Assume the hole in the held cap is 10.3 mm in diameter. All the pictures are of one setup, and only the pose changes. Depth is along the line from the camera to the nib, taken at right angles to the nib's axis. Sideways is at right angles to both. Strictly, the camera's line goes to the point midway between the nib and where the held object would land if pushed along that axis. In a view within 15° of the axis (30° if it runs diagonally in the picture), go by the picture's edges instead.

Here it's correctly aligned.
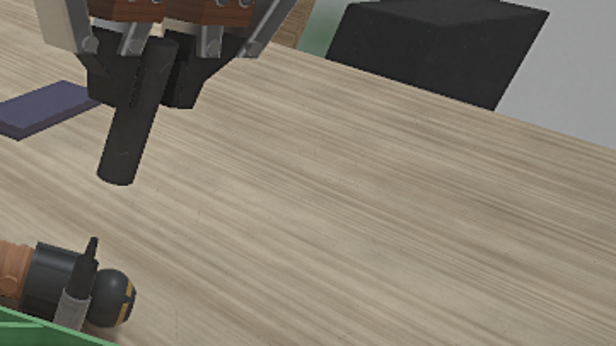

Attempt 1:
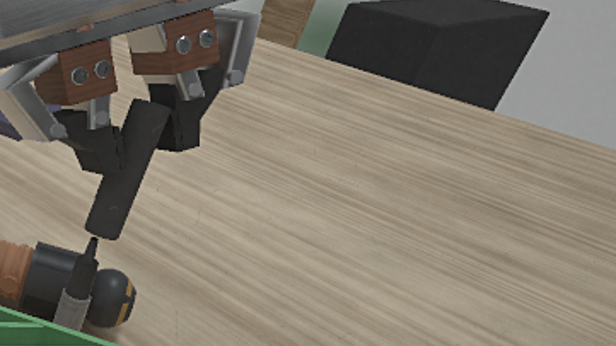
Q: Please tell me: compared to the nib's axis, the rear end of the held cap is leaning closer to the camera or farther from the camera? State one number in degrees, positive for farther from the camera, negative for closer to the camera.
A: 10
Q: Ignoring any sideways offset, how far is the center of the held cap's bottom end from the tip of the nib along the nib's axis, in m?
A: 0.0025 m

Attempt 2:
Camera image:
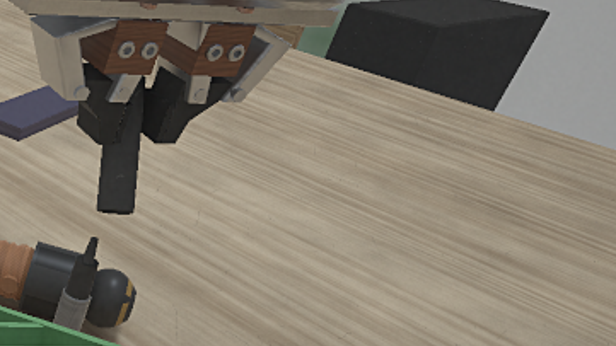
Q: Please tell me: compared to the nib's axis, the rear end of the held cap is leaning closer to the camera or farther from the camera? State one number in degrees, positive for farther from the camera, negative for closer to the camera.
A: 32
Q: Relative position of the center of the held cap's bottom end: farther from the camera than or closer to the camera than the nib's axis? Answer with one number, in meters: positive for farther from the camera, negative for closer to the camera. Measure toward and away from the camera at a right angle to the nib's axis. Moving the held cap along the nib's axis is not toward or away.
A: -0.0008
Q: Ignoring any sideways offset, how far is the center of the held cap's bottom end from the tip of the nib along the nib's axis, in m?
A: 0.0124 m

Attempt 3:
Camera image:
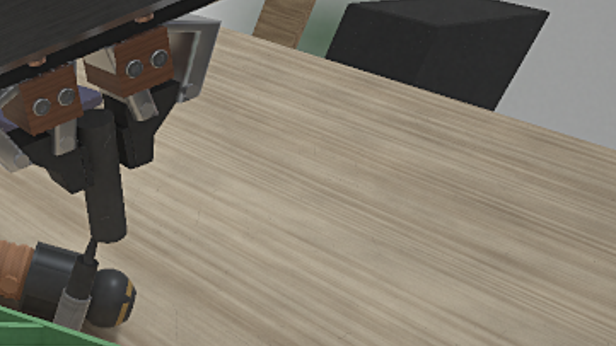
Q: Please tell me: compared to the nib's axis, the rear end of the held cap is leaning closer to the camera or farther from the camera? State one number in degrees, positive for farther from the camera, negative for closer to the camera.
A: -16
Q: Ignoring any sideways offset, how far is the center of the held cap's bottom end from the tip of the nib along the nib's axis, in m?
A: 0.0033 m

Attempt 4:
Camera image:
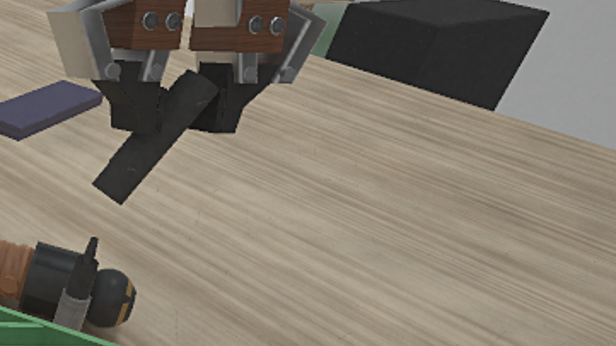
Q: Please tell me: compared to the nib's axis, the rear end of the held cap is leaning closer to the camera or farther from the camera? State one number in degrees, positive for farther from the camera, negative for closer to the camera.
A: 23
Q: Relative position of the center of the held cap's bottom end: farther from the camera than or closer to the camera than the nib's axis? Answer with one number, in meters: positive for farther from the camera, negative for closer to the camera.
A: -0.0017
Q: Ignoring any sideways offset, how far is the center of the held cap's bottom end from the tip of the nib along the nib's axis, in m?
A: 0.0181 m

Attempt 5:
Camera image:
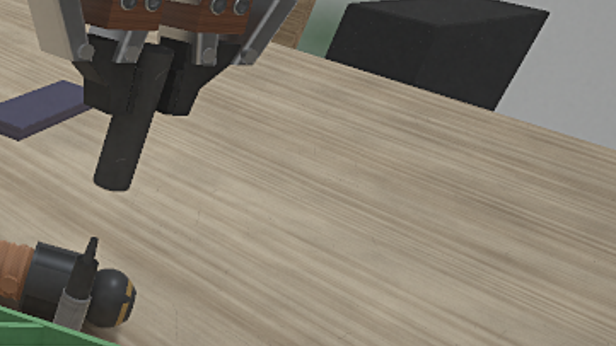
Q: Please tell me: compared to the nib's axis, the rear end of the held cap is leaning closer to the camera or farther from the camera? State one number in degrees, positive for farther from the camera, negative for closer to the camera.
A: 0
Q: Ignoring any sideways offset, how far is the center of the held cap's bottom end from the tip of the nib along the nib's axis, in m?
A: 0.0217 m

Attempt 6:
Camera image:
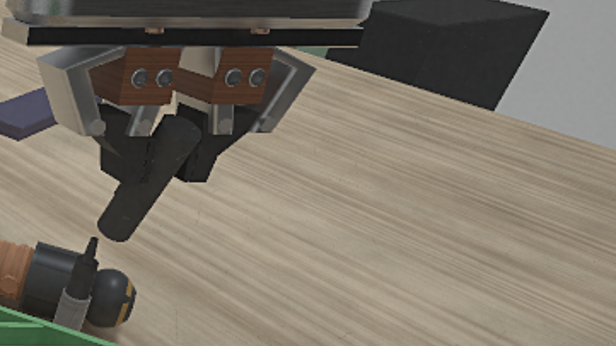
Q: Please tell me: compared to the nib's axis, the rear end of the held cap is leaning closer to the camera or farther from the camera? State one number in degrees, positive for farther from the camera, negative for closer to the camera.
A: -14
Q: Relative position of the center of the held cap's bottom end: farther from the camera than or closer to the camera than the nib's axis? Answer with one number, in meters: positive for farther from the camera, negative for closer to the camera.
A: 0.0033
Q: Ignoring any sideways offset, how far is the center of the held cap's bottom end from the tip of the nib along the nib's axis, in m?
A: 0.0039 m
